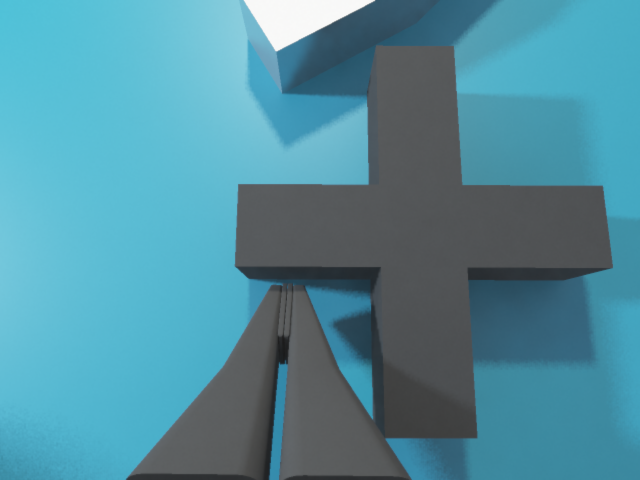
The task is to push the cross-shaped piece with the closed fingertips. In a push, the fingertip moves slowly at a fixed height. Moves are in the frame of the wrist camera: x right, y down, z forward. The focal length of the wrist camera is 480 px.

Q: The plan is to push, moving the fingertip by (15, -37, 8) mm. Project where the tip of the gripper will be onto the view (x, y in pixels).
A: (333, 190)

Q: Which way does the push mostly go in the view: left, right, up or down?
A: up

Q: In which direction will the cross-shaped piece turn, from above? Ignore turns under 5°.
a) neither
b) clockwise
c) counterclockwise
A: b
